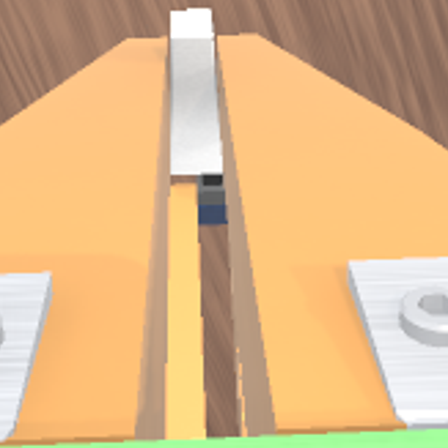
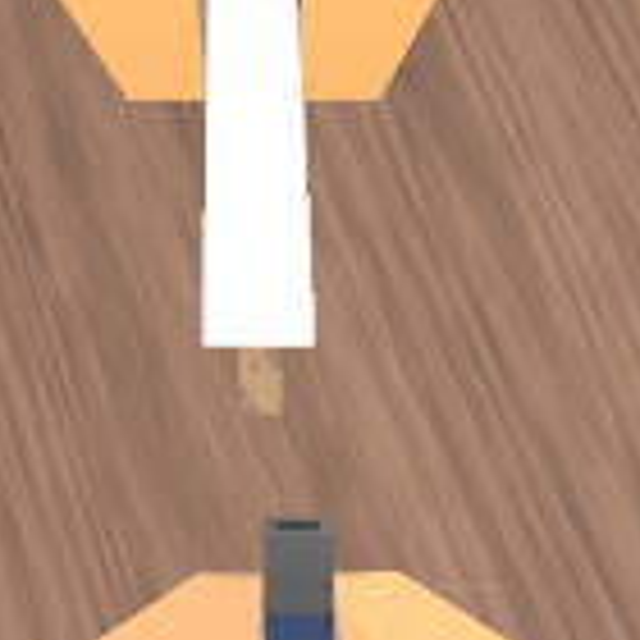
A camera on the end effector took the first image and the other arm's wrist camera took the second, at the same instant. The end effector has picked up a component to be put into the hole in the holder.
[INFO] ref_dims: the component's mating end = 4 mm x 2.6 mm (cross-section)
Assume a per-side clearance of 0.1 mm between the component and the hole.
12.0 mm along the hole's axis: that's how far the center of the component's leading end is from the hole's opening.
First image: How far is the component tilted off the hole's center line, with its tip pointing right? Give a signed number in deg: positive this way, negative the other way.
0

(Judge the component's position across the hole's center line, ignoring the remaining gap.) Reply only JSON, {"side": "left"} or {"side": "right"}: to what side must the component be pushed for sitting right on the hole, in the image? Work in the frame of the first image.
{"side": "right"}

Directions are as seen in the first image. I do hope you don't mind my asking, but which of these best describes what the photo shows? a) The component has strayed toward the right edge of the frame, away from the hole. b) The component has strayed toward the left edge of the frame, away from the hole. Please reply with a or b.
b

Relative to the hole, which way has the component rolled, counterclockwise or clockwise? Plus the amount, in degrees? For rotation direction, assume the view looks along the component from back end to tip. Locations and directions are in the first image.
Hard to tell from this view: somewhere between 24 degrees clockwise and 12 degrees counterclockwise. I'd look again from closer, or from another side.

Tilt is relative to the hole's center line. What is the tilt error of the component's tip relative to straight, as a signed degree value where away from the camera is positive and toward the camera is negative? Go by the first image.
+2°

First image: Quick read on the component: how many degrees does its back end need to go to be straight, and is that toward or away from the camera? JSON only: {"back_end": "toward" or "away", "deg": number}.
{"back_end": "away", "deg": 2}

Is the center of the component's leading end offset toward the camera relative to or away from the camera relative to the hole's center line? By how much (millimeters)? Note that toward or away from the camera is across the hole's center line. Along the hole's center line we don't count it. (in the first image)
Toward, 1.8 mm

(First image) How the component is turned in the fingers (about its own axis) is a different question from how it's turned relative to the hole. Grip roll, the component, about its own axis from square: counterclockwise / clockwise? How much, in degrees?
Unclear from this view: probably between 22 degrees clockwise and 14 degrees counterclockwise. I'd look again from closer, or from another side.

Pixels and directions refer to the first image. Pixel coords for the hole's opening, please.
[212, 179]

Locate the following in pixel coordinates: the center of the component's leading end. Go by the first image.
[196, 166]

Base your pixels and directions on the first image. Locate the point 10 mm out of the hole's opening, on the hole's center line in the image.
[212, 161]

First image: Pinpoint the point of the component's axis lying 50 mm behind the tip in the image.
[192, 57]

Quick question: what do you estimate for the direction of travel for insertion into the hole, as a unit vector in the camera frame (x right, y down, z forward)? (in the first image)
[0.01, 0.51, 0.86]

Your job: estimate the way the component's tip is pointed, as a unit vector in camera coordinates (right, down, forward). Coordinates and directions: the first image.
[0.00, 0.48, 0.88]

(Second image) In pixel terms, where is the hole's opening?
[297, 525]

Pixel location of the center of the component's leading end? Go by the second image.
[261, 410]

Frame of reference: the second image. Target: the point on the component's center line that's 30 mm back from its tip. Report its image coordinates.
[254, 78]

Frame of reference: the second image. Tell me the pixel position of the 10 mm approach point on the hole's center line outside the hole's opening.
[296, 426]

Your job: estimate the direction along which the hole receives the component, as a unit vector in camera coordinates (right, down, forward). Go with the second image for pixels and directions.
[0.01, 0.95, 0.33]

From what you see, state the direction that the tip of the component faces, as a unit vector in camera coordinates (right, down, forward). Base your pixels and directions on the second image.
[0.00, 0.93, 0.36]

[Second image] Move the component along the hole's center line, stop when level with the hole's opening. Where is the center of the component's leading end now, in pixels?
[263, 531]

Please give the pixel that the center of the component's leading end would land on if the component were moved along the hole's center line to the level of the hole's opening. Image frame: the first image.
[197, 187]

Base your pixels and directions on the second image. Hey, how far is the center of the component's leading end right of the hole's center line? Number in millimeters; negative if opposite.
-3.4
